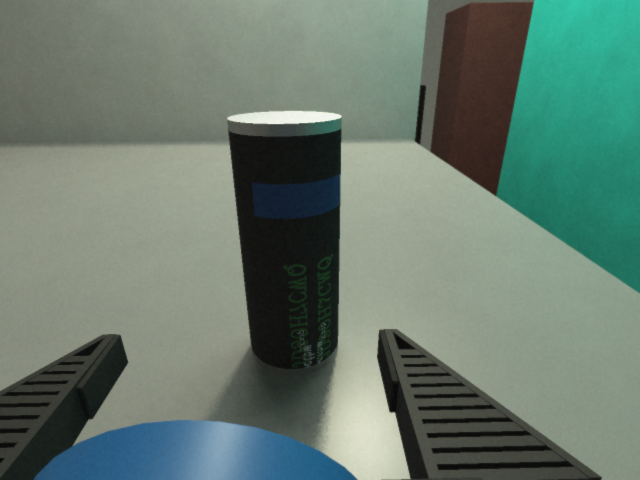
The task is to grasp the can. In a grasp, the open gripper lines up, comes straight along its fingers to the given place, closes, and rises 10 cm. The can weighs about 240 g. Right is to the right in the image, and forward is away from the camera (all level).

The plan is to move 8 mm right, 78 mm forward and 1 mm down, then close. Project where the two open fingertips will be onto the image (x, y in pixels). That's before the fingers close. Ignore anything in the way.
(209, 251) and (371, 248)

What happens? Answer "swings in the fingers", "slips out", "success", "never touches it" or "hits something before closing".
success

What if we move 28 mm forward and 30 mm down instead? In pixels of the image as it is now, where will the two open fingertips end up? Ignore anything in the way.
(170, 359) and (365, 355)

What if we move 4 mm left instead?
(113, 347) and (365, 343)

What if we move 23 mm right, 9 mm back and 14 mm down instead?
(188, 399) and (445, 394)
